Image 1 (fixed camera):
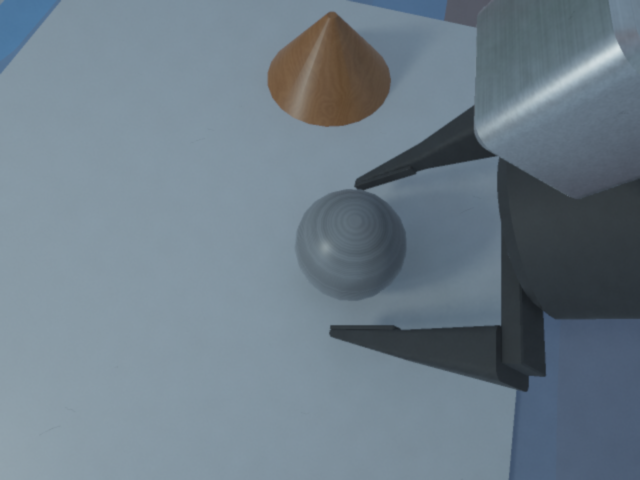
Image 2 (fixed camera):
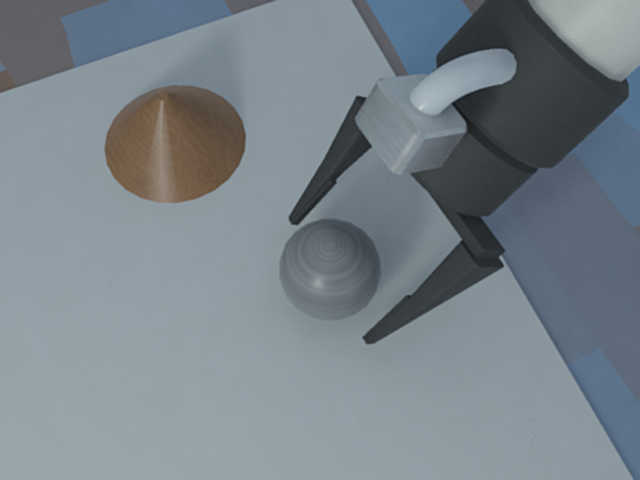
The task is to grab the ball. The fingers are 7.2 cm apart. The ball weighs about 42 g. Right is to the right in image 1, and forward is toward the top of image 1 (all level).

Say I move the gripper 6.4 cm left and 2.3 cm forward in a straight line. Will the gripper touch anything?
No
